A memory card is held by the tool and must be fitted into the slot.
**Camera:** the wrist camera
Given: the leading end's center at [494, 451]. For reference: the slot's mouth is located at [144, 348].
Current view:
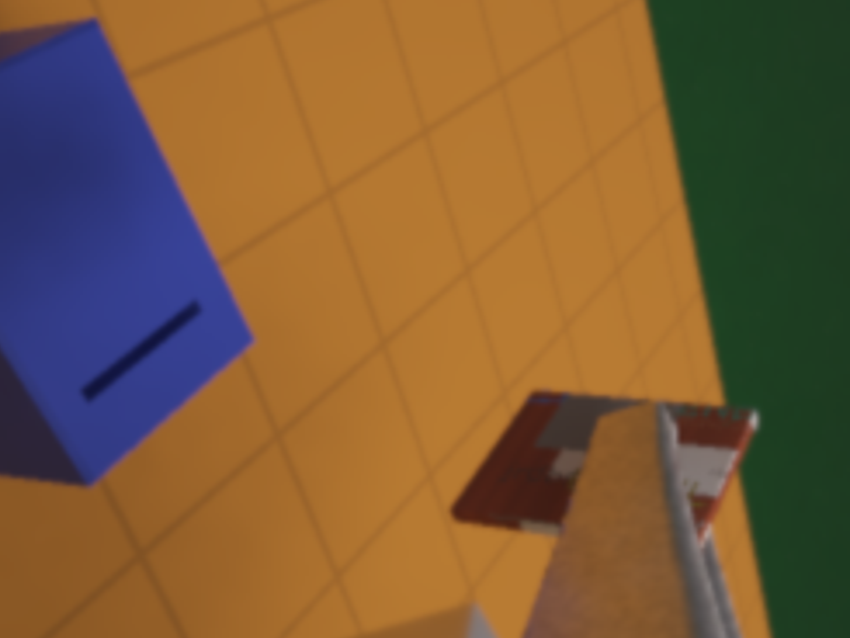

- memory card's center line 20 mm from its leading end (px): [635, 467]
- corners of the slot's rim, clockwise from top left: [79, 390], [195, 298], [202, 311], [87, 403]
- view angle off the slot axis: 39°
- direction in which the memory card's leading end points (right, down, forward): [-0.92, -0.06, 0.40]
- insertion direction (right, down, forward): [-0.89, -0.03, 0.45]
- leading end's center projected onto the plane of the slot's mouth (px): [169, 423]
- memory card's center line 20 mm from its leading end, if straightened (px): [632, 463]

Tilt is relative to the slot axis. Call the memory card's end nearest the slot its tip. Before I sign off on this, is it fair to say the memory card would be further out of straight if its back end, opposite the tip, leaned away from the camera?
Yes

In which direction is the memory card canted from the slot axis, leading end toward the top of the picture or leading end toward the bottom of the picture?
up

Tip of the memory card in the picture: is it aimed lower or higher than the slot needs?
higher

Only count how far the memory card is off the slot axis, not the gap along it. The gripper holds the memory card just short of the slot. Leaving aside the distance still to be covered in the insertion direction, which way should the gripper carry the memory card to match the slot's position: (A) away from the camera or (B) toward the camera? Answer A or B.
B

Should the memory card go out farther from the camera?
No
